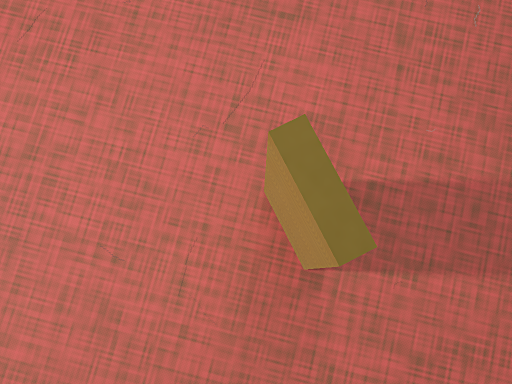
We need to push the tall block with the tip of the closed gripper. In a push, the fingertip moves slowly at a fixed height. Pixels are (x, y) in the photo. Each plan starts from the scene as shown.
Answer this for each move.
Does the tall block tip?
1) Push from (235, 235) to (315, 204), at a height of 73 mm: Yes.
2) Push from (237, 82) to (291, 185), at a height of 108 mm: Yes.
